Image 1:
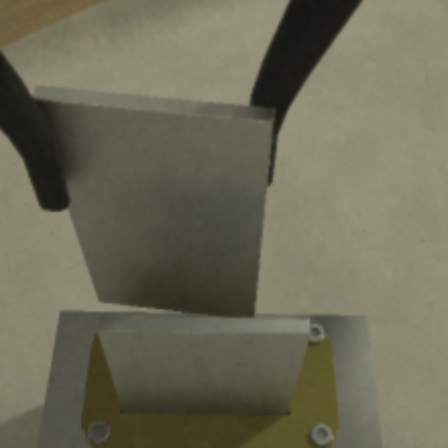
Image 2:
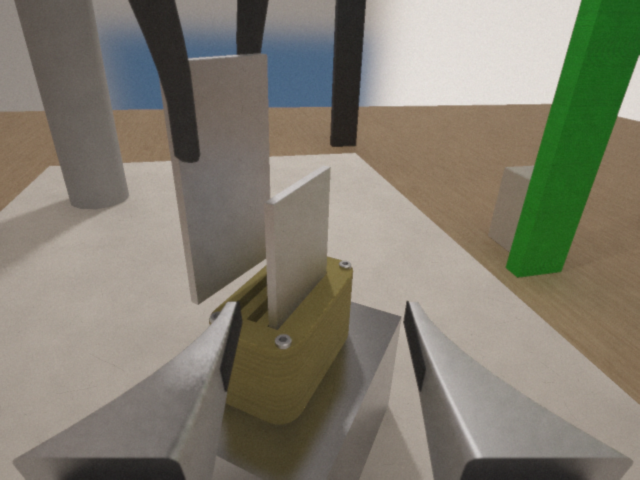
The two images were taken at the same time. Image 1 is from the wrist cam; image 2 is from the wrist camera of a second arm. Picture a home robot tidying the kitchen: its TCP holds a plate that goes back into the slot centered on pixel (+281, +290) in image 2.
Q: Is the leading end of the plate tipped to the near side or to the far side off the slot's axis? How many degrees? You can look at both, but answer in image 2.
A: far side, 1.2 degrees
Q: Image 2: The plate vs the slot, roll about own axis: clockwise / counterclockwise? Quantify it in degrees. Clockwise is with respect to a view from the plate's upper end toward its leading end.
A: clockwise, 6.6 degrees
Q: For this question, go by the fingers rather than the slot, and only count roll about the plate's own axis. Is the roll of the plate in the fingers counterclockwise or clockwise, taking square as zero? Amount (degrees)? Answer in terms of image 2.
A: clockwise, 15.3 degrees
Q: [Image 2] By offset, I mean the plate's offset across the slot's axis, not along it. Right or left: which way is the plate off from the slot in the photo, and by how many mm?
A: Left, 19.6 mm
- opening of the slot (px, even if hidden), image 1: (206, 372)
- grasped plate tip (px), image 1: (177, 306)
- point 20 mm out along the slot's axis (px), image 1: (206, 343)
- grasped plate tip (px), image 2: (235, 276)
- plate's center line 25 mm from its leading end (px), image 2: (231, 225)
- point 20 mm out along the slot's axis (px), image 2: (280, 251)
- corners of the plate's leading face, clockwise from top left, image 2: (191, 302), (265, 252), (271, 255), (198, 305)
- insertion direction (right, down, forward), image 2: [-0.03, 0.88, 0.47]
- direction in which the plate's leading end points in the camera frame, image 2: [-0.04, 0.87, 0.48]
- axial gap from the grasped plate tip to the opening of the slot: 7.4 mm
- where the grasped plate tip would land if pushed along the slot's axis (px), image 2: (236, 290)
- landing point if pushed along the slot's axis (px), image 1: (178, 317)
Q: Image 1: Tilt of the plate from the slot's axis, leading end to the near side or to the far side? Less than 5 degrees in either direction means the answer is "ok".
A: ok
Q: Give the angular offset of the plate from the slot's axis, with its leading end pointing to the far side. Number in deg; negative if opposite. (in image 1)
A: 1.0
